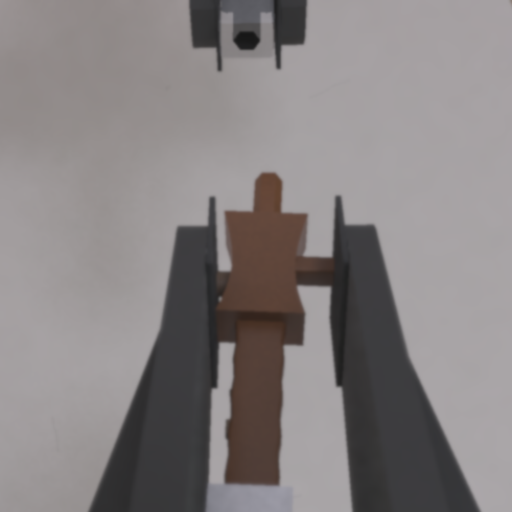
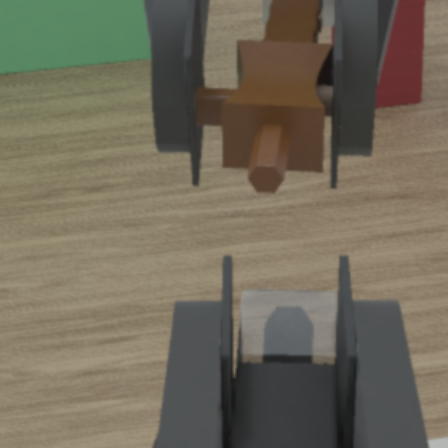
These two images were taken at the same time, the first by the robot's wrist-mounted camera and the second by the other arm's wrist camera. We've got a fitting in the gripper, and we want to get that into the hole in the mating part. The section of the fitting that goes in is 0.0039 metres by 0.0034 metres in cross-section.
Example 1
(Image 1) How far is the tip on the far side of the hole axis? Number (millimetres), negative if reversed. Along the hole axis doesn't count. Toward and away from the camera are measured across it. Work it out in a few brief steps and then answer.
Image 1: tip at [268, 179], hole at [246, 40]
Image 2: tip at [265, 179], hole at [289, 323]
Let g be the gap along the axis, d the offset away from image 1's camera, and s the offset to the right in image 1
s ≈ 3.0 mm
In image 1 it looks 18.9 mm out along the axis: 0.68 g + 0.74 d - 0.01 s = 18.9
In image 2 it looks 14.9 mm out along the axis: 0.59 g - 0.81 d - 0.01 s = 14.9
Solving: g = 26.7 mm, d = 1.0 mm
So: 1.0
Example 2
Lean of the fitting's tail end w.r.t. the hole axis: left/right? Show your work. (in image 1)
Tip at [268, 179]
30 mm back along its center line: [258, 367]
If it were straight, that would be at [272, 367]
The difference has a component of 13.9 px left
At about 8.09 px/mm, that's 13.9 / 8.09 = 1.7 mm
Its tail end leans asin(1.7 / 30) = 3° that way, so its tip points right
So: left
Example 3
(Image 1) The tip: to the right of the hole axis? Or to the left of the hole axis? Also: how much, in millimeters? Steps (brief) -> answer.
Tip at [268, 179], hole at [246, 40]
Gap along the axis ≈ 26.9 mm
Pushed straight in, it lands at [266, 45]
Its miss has a component of 19.5 px right
Scale that way ≈ 6.46 px/mm
Offset = 19.5 / 6.46 = 3.0 mm
So: 3.0 mm right
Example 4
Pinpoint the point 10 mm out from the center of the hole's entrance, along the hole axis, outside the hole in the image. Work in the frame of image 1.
[246, 87]
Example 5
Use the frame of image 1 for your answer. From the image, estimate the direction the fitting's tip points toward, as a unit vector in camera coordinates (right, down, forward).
[0.04, -0.83, 0.56]
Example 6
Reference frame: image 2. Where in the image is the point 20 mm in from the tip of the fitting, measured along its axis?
[281, 90]
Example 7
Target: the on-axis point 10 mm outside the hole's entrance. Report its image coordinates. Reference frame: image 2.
[291, 262]
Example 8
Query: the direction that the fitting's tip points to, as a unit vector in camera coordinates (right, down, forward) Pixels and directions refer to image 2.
[-0.09, 0.60, -0.80]
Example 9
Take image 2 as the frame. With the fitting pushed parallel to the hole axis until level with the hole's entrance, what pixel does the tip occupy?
[255, 332]
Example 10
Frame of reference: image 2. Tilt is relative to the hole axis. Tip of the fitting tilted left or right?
Left
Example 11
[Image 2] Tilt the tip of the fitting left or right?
Right
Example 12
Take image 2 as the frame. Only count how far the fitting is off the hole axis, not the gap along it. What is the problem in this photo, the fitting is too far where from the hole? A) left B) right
A
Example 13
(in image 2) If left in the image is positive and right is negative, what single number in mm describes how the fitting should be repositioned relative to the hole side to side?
-3.0 mm
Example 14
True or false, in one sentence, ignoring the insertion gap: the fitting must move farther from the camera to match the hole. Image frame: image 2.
False, it must not move farther from the camera.
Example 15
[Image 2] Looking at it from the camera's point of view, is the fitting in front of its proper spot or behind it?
behind
